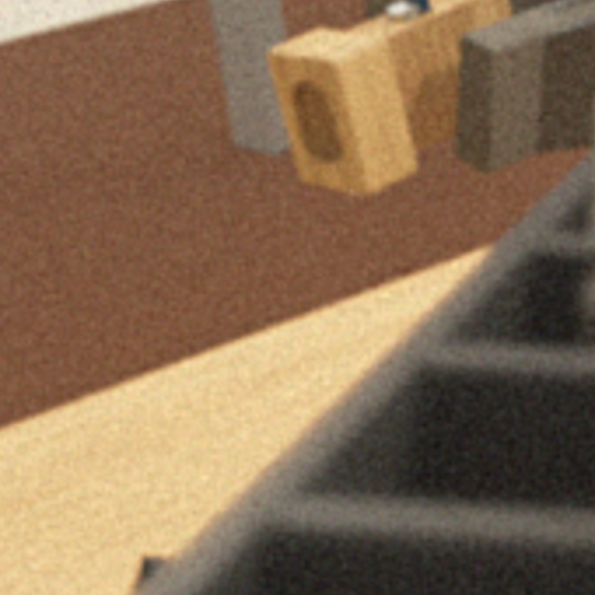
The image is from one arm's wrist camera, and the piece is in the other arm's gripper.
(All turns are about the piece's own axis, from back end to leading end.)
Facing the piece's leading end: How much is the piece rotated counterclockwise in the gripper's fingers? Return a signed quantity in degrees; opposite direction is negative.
18
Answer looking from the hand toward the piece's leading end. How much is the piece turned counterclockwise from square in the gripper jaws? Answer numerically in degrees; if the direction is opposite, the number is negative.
-18
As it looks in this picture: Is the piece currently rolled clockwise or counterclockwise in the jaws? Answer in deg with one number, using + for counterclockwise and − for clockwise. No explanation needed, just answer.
18
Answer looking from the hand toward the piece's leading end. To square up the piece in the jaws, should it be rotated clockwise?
no
